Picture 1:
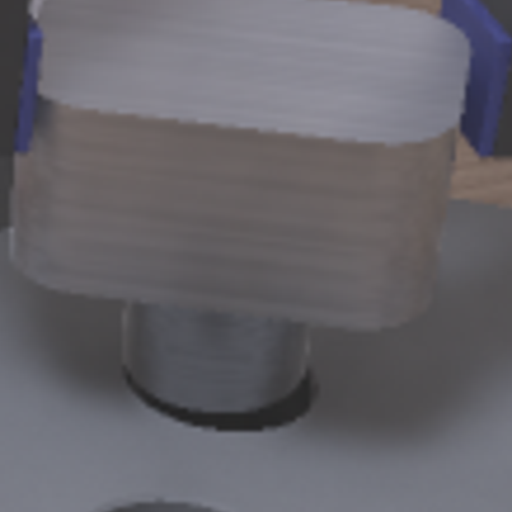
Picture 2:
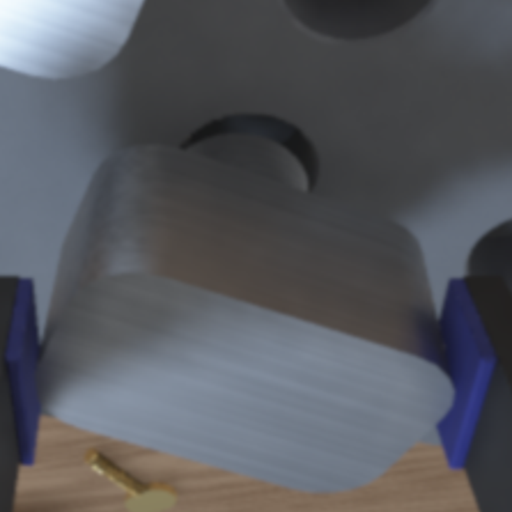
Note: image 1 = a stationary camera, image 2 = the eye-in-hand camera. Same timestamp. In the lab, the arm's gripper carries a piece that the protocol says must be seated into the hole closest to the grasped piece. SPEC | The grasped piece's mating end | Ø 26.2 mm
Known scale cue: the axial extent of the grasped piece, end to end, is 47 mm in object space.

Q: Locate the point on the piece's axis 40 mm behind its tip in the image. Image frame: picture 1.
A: (241, 106)
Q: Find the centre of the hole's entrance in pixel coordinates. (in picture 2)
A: (245, 171)
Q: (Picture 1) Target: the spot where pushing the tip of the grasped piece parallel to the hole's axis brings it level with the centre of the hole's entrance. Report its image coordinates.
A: (210, 381)
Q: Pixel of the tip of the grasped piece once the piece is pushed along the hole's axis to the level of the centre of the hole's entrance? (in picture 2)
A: (236, 175)
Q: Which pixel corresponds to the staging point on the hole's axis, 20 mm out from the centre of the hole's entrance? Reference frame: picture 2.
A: (252, 246)
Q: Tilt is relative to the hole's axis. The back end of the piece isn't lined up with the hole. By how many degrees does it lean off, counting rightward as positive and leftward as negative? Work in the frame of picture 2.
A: -3°
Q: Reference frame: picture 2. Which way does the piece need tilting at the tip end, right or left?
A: Left
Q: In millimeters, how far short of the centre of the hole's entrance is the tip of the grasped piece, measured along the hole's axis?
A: 2.8 mm
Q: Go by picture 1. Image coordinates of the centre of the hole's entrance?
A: (221, 377)
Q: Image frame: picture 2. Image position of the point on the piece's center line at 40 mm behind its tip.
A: (236, 355)
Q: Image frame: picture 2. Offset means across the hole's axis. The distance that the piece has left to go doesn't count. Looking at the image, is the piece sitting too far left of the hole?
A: Yes
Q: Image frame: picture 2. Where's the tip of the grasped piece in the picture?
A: (236, 184)
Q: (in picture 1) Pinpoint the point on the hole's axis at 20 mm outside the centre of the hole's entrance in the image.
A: (241, 253)
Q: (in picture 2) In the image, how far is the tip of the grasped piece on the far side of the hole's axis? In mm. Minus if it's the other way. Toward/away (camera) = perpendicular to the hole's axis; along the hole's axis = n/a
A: 0.7
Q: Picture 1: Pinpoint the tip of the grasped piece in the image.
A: (213, 364)
